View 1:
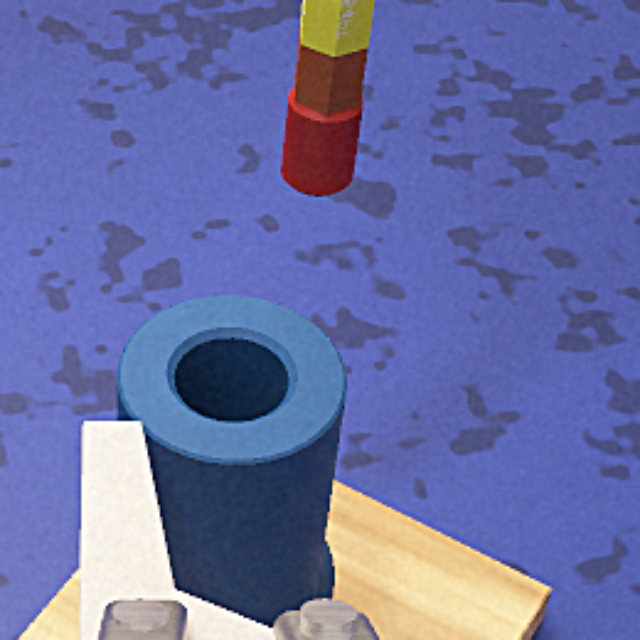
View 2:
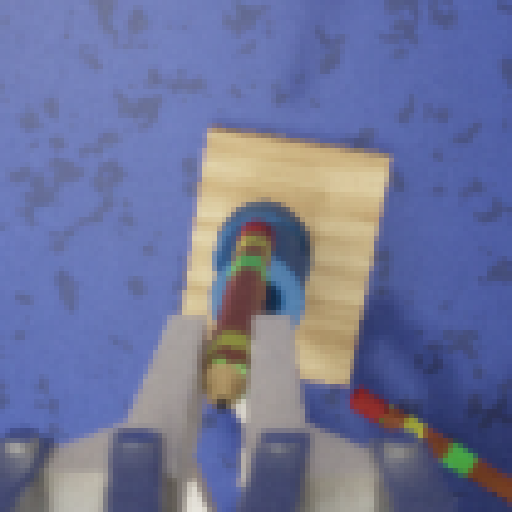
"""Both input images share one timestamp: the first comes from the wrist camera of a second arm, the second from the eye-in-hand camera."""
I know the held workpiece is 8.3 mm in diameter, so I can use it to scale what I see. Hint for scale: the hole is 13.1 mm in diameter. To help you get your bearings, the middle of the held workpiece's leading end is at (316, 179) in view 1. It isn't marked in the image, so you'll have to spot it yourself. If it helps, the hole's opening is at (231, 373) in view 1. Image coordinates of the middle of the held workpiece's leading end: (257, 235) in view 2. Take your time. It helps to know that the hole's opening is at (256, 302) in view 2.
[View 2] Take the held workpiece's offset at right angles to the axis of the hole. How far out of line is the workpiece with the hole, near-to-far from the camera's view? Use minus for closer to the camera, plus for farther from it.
-22 mm
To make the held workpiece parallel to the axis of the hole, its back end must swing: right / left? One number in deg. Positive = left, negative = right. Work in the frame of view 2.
-1
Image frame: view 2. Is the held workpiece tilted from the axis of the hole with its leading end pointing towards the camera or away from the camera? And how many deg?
3° away
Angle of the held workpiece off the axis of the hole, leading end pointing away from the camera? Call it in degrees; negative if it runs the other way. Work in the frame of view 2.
+3
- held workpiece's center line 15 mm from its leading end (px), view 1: (329, 70)
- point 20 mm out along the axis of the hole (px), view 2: (253, 328)
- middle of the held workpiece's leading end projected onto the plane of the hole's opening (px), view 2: (259, 222)
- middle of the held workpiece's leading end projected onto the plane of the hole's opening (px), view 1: (307, 254)
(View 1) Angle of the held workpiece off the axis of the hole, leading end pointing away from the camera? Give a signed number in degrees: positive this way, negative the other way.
-3
